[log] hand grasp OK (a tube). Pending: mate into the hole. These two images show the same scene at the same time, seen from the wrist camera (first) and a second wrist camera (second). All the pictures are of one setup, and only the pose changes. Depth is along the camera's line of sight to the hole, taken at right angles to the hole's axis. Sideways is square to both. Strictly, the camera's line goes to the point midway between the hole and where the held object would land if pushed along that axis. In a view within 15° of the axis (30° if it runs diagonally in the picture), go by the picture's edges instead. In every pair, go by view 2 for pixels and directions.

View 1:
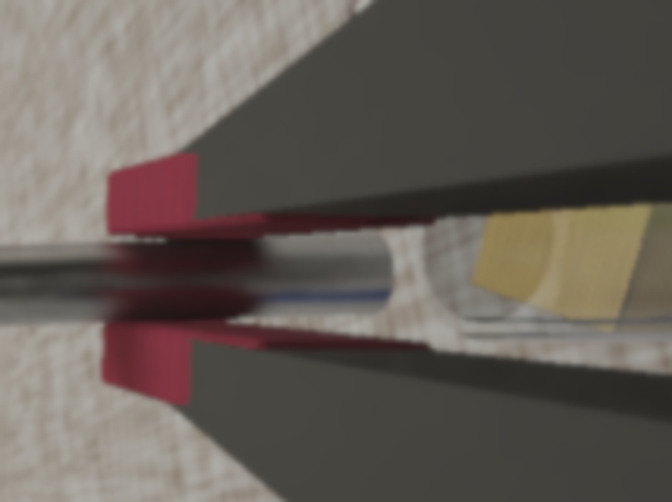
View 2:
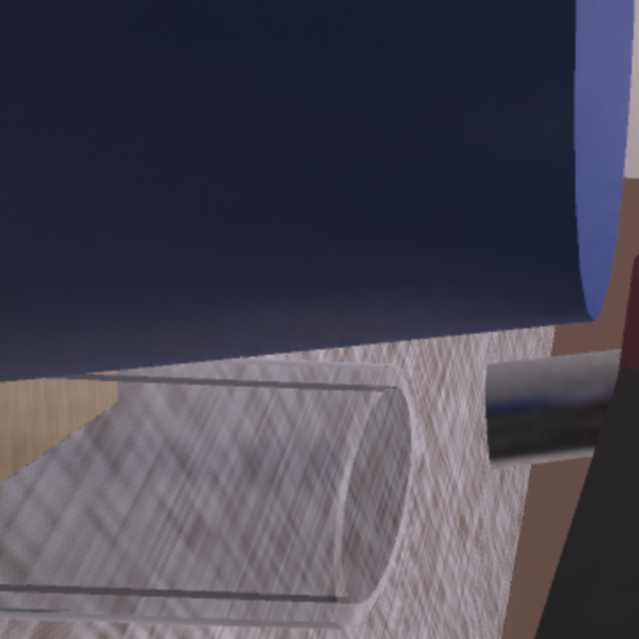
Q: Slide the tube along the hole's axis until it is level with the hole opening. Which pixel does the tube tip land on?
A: [398, 412]
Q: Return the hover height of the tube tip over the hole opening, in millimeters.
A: 9 mm

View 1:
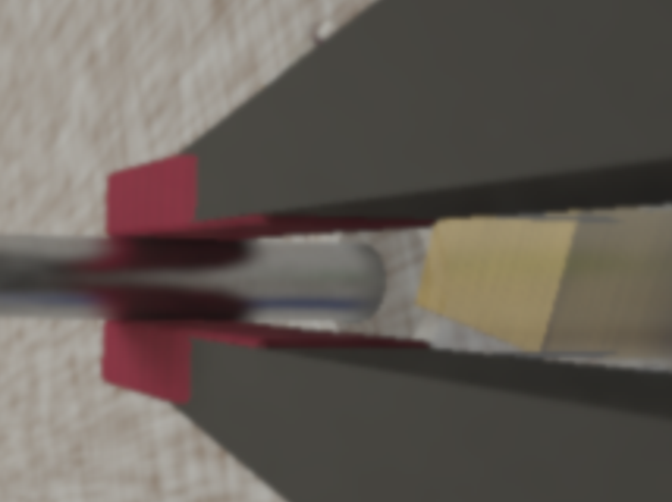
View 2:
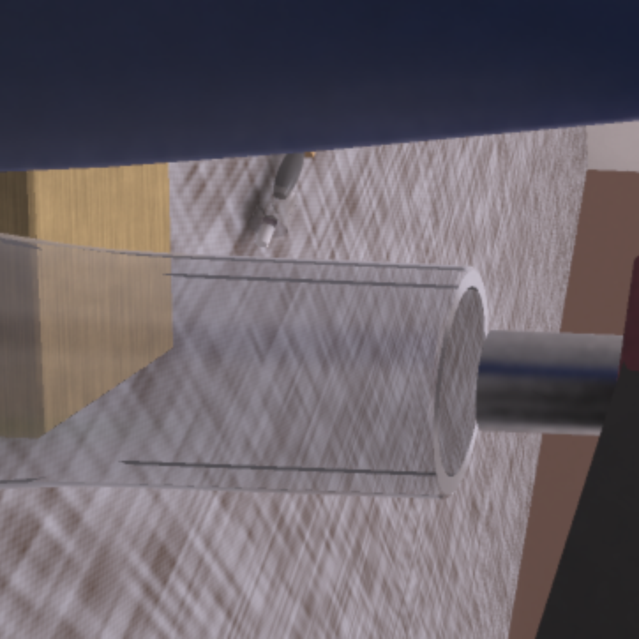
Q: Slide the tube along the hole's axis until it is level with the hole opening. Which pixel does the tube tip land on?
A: [464, 378]
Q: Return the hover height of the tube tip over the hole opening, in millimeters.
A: 2 mm

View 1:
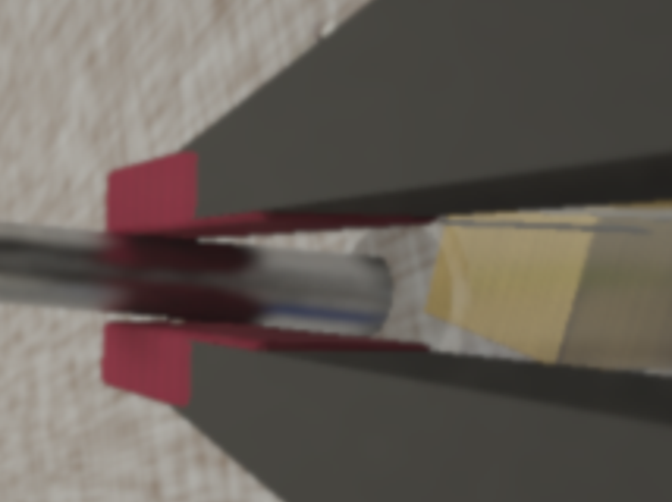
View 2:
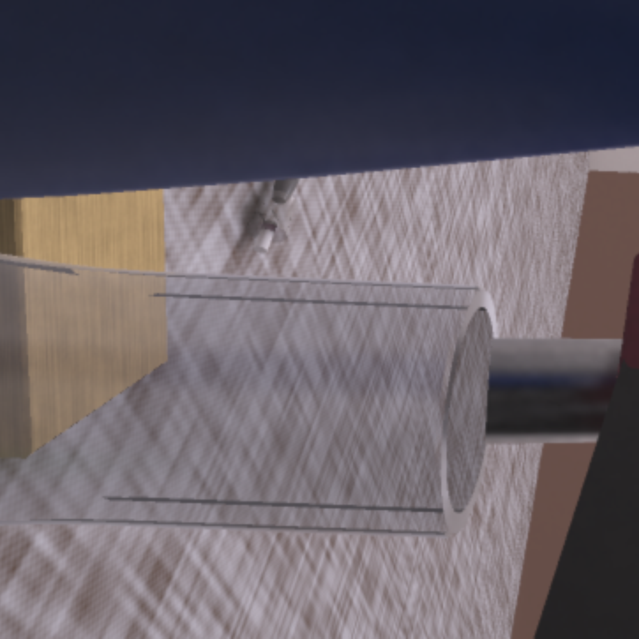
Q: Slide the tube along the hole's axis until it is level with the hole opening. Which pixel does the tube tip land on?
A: [478, 389]
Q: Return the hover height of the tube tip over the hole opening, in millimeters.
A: 1 mm

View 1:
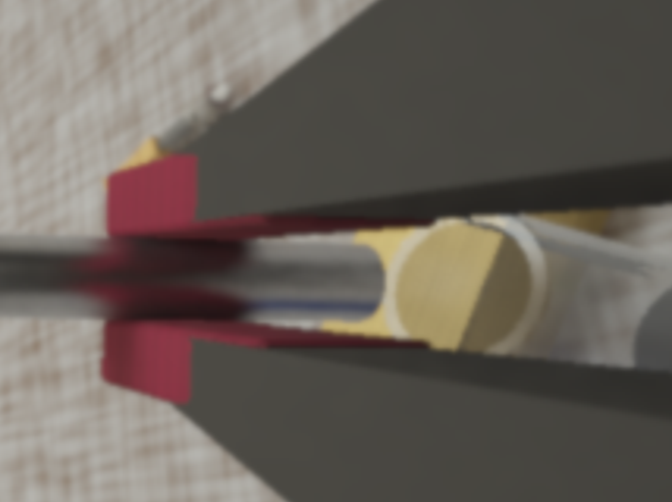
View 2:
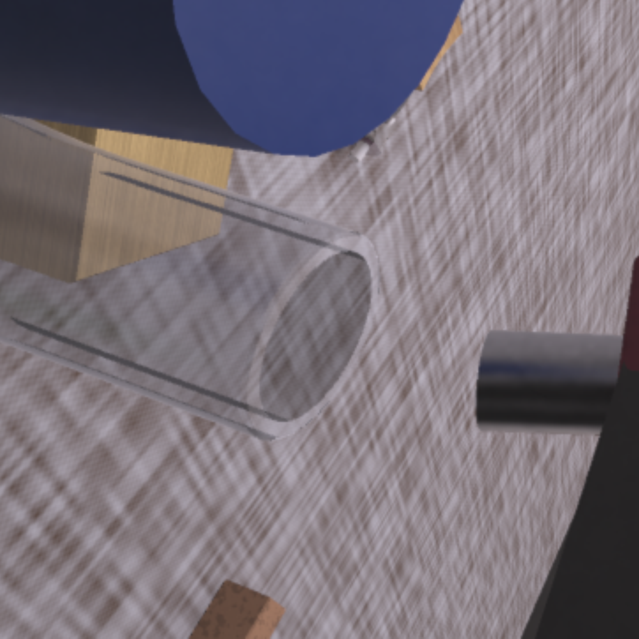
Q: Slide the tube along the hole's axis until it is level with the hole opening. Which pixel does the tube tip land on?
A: [318, 321]
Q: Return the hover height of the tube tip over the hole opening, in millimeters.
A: 19 mm

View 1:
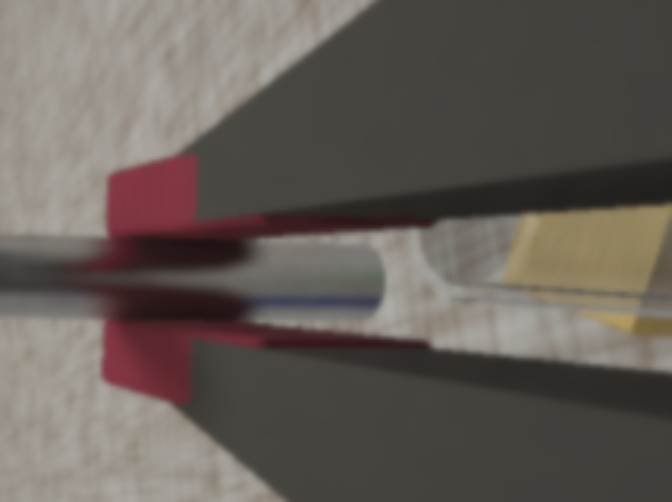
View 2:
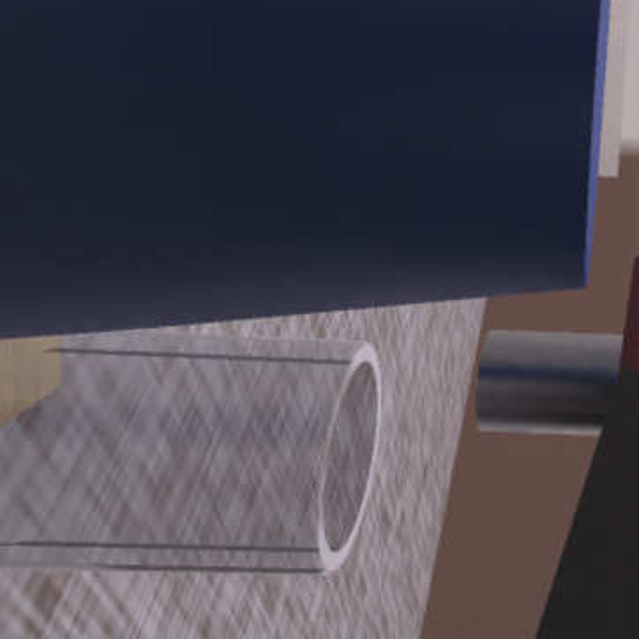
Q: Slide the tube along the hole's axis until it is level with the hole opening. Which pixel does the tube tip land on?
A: [350, 374]
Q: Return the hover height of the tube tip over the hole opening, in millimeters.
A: 13 mm

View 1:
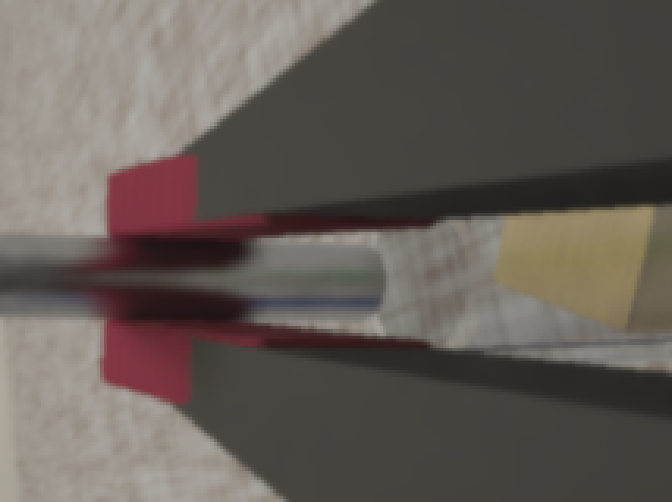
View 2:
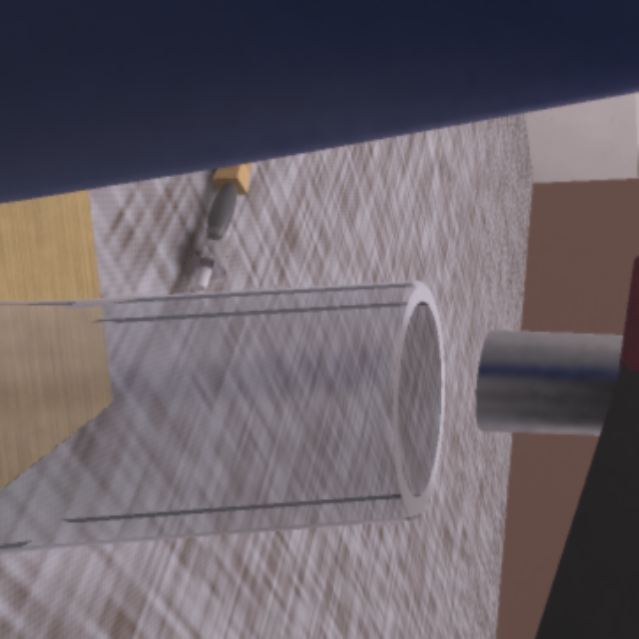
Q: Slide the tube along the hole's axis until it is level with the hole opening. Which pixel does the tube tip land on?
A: [425, 383]
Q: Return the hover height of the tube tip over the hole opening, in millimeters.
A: 6 mm
